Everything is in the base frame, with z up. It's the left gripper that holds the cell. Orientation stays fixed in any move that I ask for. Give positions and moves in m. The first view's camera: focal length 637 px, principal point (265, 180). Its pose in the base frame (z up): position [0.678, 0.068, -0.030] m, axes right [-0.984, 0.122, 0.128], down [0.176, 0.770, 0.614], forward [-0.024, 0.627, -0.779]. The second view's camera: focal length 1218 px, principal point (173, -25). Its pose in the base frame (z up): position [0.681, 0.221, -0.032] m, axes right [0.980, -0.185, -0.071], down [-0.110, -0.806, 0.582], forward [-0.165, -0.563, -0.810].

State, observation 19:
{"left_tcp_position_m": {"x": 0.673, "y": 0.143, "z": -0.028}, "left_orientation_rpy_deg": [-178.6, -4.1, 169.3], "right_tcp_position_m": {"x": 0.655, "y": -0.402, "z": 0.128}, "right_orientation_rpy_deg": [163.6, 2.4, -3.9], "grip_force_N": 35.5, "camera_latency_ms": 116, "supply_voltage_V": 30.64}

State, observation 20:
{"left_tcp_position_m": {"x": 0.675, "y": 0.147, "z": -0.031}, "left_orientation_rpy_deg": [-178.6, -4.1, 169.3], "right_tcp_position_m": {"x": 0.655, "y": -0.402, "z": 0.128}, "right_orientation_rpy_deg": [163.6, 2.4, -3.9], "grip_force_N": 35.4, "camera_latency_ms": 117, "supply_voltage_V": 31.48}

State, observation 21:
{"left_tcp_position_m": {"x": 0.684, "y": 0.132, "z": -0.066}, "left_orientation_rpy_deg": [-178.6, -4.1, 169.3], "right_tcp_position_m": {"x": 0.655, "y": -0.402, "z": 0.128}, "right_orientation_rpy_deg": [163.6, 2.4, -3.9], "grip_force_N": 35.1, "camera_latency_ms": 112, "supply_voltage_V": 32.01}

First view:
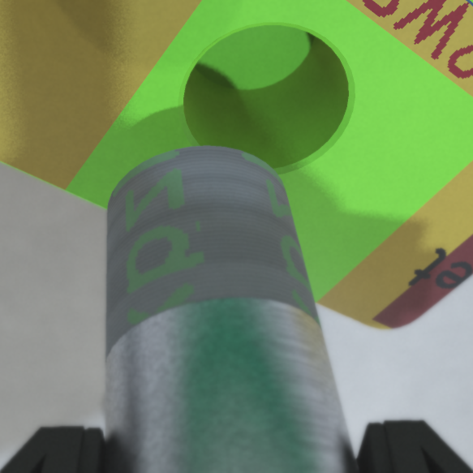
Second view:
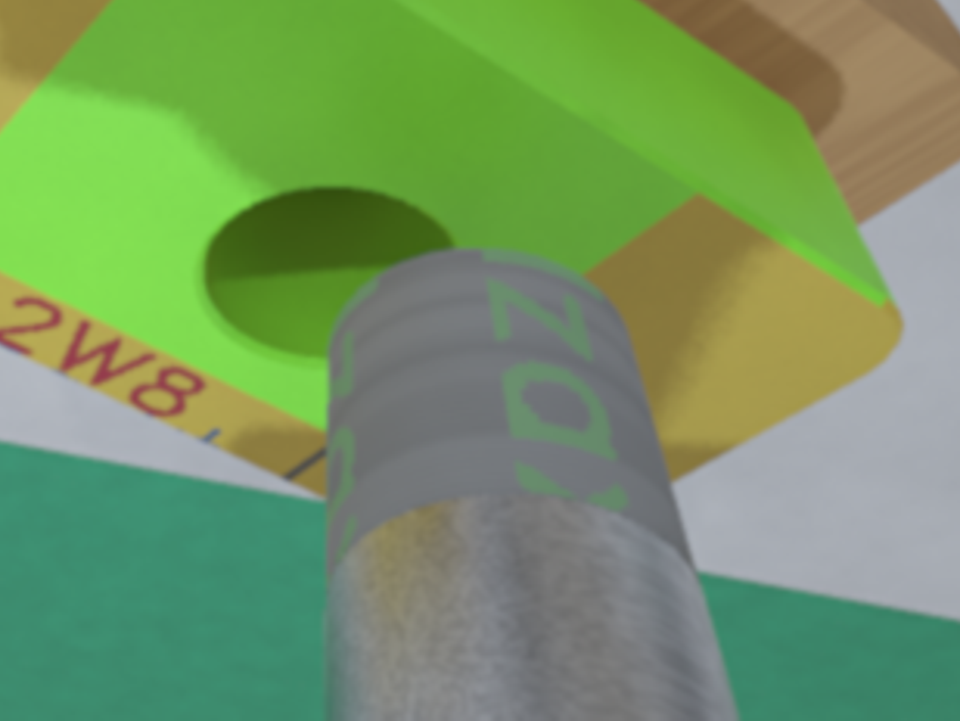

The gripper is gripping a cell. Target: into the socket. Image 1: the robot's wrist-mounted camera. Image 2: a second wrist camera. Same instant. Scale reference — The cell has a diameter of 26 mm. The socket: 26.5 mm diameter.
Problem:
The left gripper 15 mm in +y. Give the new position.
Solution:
{"x": 0.684, "y": 0.147, "z": -0.066}
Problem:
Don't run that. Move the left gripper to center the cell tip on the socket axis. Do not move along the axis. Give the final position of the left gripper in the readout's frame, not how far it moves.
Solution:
{"x": 0.671, "y": 0.126, "z": -0.066}
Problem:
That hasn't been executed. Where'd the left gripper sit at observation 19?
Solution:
{"x": 0.673, "y": 0.143, "z": -0.028}
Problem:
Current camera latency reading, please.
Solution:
112 ms
